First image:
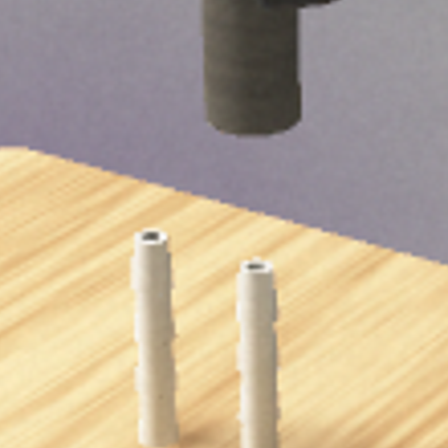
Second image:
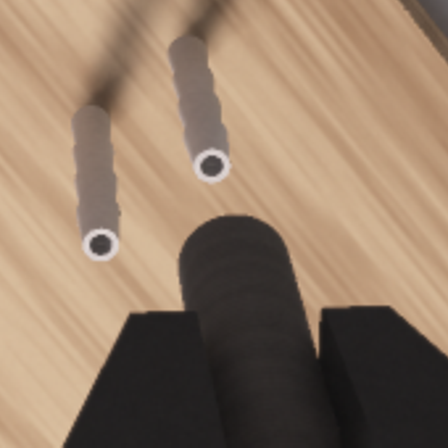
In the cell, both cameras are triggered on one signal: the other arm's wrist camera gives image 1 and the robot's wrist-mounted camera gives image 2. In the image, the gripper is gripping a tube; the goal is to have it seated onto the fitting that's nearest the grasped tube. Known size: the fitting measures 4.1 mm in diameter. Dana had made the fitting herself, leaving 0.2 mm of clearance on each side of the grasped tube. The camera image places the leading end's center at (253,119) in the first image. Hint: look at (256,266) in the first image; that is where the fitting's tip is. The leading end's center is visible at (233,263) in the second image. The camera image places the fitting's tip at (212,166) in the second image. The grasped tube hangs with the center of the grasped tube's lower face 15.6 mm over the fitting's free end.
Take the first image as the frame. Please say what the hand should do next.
It's lined up and straight, so guide it straight on.
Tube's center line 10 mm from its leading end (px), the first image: (250,20)
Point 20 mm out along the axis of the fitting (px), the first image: (252,76)
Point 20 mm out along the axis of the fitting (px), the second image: (240,295)
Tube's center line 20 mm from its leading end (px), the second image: (269,426)
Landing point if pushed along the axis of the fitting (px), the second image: (212,166)
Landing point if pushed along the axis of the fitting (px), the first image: (256,266)
